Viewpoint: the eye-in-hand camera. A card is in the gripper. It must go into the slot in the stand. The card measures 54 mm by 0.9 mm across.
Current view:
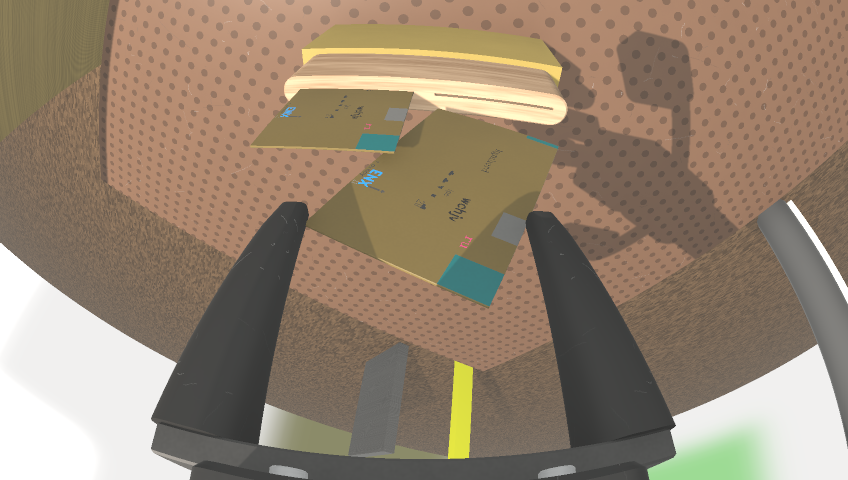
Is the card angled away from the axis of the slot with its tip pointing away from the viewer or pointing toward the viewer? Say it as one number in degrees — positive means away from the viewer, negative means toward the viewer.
7

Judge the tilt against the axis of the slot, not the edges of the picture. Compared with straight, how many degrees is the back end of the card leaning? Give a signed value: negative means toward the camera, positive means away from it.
-7°

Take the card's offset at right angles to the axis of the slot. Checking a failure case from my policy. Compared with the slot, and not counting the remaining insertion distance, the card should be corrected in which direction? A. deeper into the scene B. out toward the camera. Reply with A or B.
B

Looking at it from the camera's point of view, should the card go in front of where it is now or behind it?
front

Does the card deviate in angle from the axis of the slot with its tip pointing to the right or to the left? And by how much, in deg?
right, 21 deg

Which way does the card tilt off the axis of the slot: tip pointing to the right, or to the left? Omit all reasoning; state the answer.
right

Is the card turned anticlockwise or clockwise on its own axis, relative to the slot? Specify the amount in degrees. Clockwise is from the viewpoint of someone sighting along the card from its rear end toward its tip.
clockwise, 1 deg

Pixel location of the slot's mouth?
(495, 100)

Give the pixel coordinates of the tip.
(496, 126)

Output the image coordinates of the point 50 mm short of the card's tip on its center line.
(447, 187)

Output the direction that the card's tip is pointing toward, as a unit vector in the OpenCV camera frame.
[0.46, -0.62, 0.64]

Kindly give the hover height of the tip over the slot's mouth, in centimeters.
1.60 cm

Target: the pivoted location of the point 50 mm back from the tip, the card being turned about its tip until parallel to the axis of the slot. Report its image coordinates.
(506, 202)

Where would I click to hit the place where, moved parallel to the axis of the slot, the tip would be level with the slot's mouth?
(494, 110)
